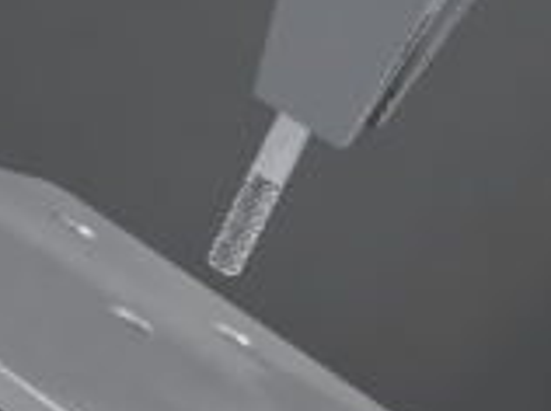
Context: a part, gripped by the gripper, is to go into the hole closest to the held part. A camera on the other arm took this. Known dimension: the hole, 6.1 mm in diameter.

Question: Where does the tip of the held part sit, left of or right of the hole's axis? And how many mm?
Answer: Left, 5.7 mm
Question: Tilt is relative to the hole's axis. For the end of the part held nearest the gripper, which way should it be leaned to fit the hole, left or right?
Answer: right
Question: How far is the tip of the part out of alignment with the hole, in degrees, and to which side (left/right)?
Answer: 2.4 degrees, right
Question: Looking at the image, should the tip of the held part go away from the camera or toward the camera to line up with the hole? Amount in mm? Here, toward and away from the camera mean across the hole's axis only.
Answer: Hard to tell from this view: probably between 8.0 mm toward and 4.0 mm away. A closer look or another angle would help.
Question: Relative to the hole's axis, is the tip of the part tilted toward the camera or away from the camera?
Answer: Away
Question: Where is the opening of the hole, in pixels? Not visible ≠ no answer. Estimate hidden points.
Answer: x=231, y=334
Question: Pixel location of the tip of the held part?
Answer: x=223, y=265
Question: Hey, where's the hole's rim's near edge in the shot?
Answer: x=229, y=338
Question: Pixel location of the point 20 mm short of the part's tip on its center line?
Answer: x=284, y=142
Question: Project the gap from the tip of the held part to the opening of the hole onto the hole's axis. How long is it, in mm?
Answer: 7.9 mm
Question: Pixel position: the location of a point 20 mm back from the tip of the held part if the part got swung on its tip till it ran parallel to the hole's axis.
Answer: x=295, y=138
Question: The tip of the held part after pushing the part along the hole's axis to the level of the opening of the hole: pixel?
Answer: x=195, y=314
